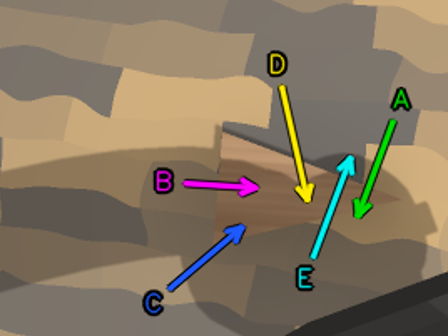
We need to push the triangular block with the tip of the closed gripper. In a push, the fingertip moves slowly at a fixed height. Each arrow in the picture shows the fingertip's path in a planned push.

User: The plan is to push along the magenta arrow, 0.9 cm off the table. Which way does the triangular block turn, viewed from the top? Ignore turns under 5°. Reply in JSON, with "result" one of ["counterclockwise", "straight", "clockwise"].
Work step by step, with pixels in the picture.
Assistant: The push goes from (185, 183) to (255, 187).
In the picture, it goes mostly right.
The center of mass is at (282, 191).
The push's line passes through the center of mass.
Pushing right, through the center of mass, slides it with almost no turn.
Answer: {"result": "straight"}
